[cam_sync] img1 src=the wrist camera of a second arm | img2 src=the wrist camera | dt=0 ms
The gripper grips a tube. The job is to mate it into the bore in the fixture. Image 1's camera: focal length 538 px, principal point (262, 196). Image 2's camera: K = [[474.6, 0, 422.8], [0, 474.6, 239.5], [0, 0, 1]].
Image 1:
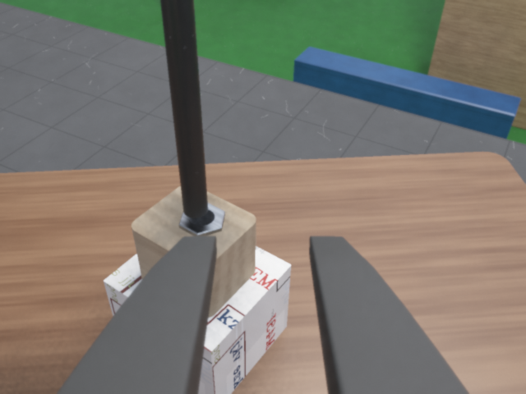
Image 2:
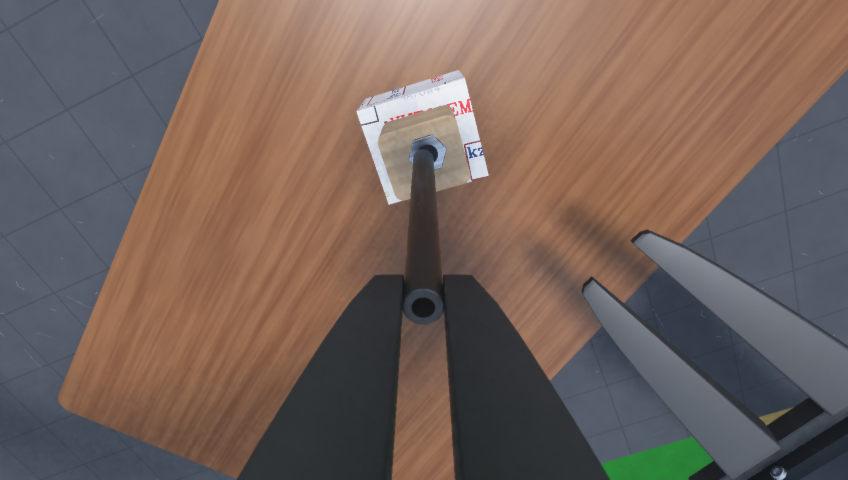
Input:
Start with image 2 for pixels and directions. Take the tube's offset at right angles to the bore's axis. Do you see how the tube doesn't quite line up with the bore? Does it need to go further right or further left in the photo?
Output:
It needs to go further right.
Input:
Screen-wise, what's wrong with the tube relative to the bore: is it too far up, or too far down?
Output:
It's too far down on the screen.
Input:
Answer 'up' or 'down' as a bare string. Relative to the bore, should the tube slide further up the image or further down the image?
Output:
up
